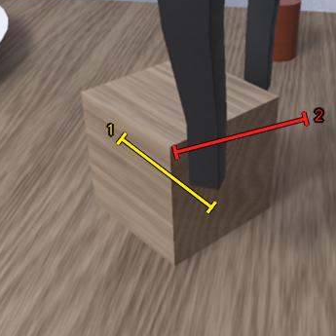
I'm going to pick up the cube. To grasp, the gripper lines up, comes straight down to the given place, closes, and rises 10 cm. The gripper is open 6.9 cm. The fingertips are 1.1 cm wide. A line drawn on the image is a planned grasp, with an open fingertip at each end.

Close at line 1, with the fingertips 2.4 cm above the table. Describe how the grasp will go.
It's held firmly, and lifts cleanly.
